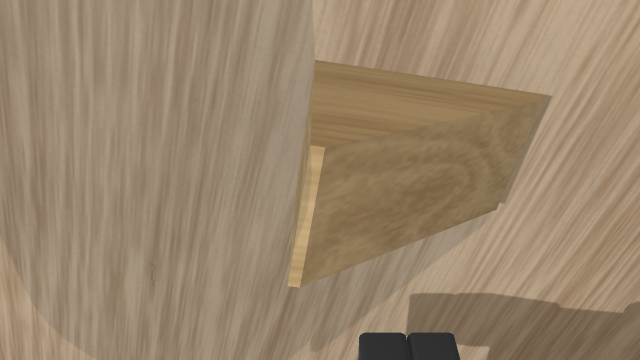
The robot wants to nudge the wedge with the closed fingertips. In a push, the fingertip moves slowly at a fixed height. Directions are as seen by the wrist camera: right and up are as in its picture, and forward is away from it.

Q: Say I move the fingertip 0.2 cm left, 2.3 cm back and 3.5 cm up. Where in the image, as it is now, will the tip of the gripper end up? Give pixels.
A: (411, 215)

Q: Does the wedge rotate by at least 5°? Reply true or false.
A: true
